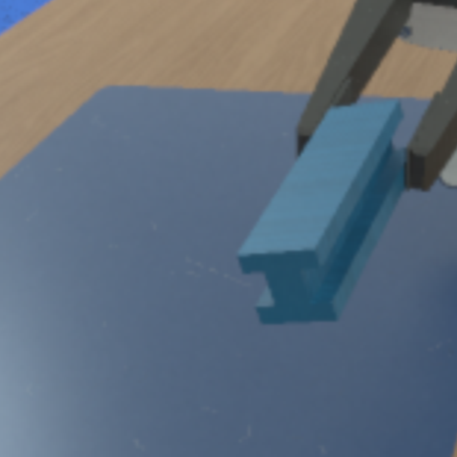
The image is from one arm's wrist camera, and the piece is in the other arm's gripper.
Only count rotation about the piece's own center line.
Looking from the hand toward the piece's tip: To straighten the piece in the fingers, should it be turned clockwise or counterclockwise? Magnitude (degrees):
18.0° counterclockwise
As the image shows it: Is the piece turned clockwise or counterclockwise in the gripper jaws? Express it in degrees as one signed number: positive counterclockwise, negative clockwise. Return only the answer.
18.0
